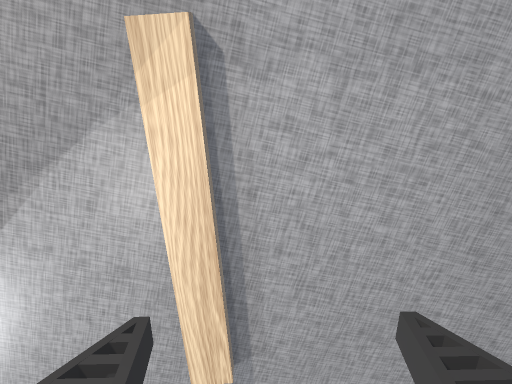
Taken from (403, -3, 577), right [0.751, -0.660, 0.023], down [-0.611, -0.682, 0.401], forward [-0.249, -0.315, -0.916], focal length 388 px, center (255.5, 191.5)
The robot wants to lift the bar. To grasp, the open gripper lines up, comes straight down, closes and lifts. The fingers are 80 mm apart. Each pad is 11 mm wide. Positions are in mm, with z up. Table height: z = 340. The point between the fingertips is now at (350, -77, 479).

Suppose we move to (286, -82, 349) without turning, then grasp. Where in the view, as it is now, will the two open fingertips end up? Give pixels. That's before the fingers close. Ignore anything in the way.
(135, 243) and (254, 241)

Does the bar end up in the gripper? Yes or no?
Yes

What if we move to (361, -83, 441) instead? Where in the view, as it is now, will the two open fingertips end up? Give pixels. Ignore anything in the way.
(202, 258) and (397, 254)

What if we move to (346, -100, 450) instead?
(203, 316) and (396, 312)

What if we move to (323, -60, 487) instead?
(44, 362) and (303, 356)

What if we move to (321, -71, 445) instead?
(112, 299) and (304, 296)

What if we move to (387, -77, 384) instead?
(240, 161) and (392, 159)

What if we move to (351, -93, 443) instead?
(202, 287) and (391, 284)

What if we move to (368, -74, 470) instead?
(190, 276) and (431, 271)
